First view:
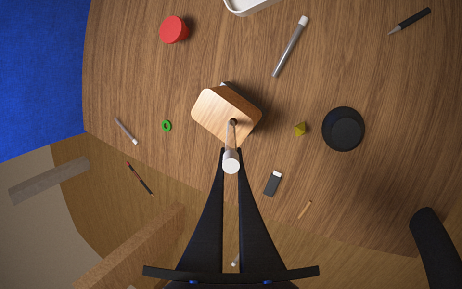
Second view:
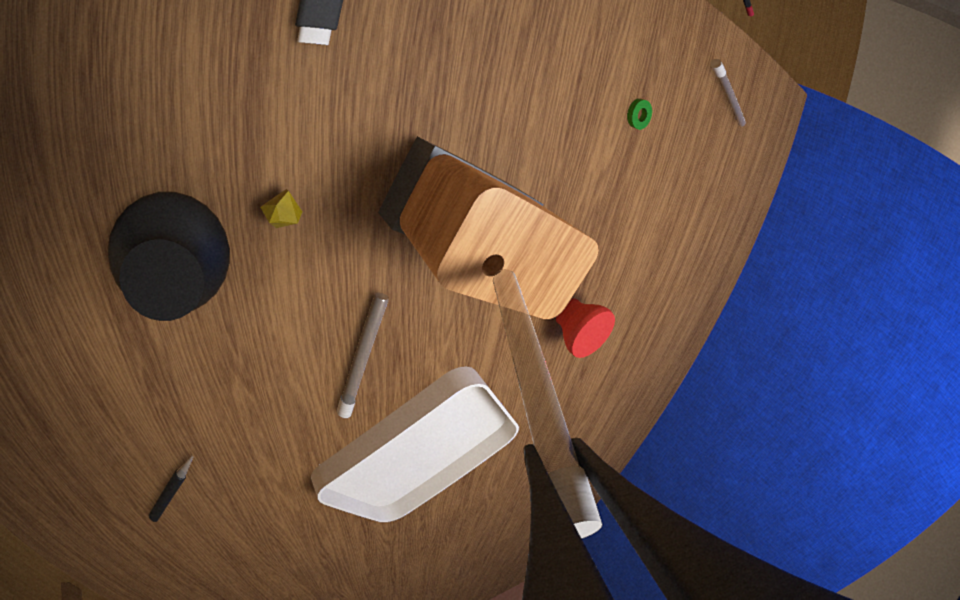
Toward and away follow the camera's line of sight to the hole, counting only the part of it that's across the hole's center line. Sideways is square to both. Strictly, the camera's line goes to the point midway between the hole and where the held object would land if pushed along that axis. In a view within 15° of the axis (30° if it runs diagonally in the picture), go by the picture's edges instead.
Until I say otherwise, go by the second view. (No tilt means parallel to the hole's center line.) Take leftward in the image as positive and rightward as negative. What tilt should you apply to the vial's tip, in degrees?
15°
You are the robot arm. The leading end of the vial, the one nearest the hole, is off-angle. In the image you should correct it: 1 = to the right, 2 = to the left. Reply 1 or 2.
2
